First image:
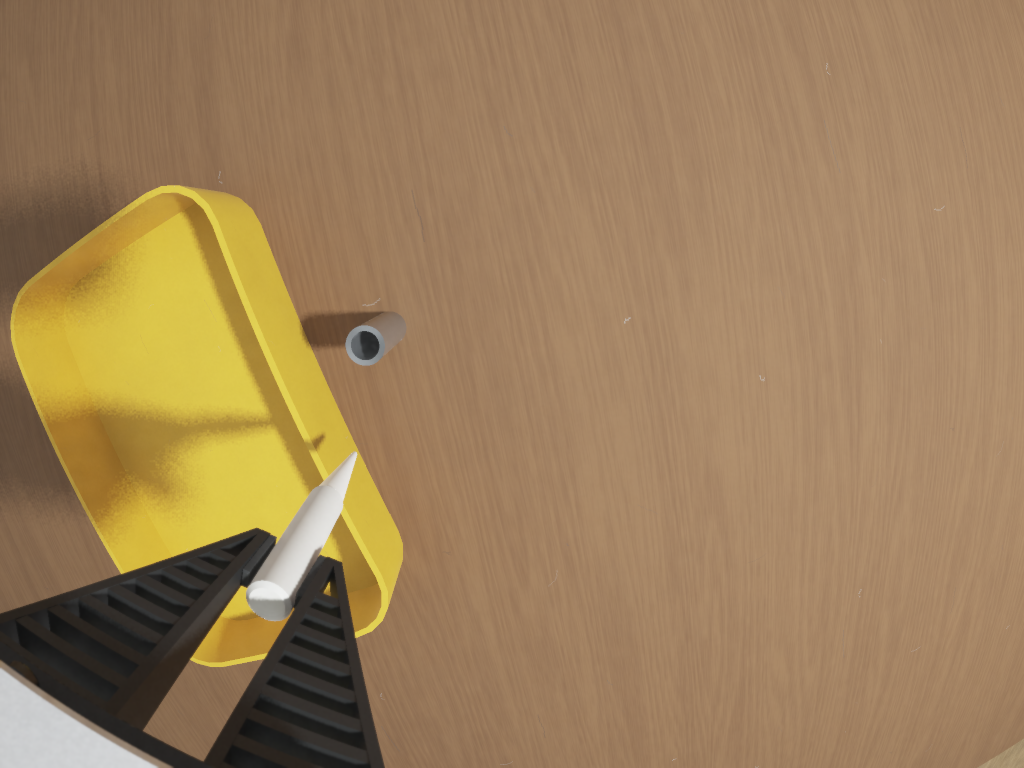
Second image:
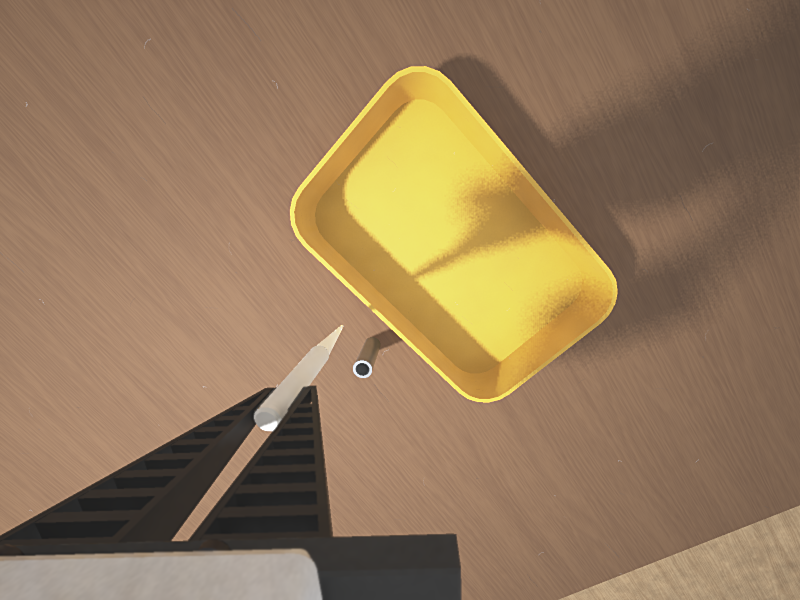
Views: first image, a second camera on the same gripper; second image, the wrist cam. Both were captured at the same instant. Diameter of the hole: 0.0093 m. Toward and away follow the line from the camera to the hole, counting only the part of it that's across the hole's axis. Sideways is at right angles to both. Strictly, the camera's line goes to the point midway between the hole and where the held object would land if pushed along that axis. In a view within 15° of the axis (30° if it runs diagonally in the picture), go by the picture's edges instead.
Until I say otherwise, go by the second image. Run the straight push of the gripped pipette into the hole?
No. Tilt the gripped pipette's rear end 2 degrees toward the viewer, pivoting on its leading end. Move the gripped pipette 24.1 mm to the right and 23.6 mm away from the viewer. Then push it straight in.
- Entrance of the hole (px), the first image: (365, 345)
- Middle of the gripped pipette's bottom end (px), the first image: (354, 454)
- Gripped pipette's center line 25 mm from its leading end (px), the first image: (336, 484)
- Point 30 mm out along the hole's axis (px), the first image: (338, 365)
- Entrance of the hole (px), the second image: (362, 369)
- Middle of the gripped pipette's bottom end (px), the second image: (342, 326)
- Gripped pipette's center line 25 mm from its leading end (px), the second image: (327, 343)
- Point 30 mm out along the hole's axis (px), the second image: (351, 396)
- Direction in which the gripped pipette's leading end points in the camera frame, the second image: [0.07, -0.28, 0.96]
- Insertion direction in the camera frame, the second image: [0.04, -0.26, 0.97]
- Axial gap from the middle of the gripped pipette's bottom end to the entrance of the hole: 6.6 mm
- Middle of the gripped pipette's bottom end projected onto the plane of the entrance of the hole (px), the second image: (344, 322)
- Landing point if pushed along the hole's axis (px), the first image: (359, 447)
